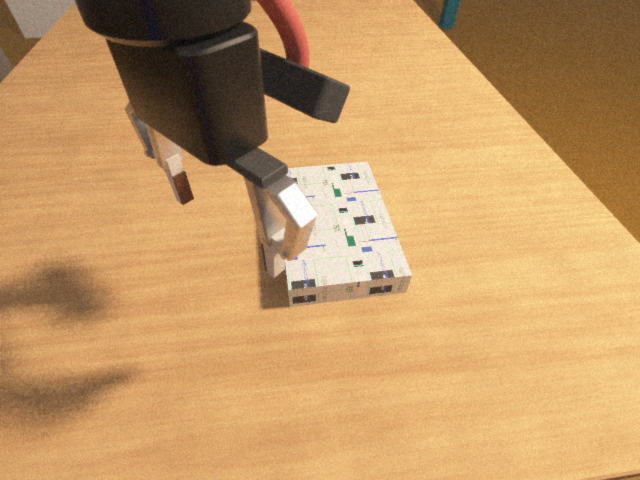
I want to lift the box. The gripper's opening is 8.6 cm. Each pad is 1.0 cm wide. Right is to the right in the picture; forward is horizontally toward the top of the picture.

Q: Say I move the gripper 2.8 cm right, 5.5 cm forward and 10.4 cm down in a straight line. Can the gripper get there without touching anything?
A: No
